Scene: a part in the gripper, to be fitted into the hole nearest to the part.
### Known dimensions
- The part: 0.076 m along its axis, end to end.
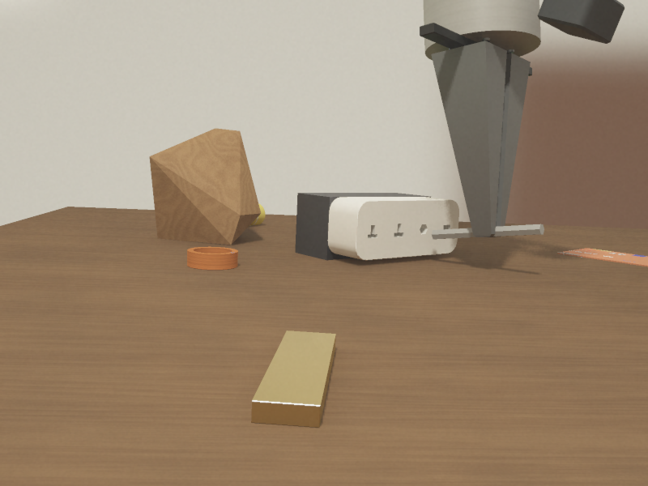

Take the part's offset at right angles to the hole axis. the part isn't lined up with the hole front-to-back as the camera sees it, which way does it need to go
forward, toward the camera

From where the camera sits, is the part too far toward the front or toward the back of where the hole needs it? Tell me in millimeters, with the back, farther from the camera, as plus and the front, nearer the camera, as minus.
+3 mm

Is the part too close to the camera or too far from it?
Too far

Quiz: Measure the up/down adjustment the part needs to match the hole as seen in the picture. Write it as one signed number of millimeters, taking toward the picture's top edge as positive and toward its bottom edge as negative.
+3 mm

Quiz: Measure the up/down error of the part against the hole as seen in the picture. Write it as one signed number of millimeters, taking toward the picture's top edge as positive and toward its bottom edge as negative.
-3 mm

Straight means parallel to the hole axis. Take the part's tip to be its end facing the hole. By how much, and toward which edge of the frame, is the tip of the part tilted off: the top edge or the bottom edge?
11° toward the bottom edge

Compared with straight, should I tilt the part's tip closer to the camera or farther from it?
Farther from the camera.
